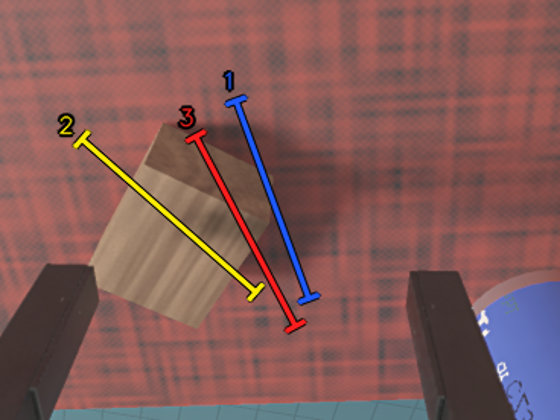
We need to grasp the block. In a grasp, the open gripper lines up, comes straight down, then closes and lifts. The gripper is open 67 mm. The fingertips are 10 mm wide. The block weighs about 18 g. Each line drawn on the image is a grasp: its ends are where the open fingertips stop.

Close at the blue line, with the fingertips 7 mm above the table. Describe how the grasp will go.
A finger catches its edge, and pushes it aside.
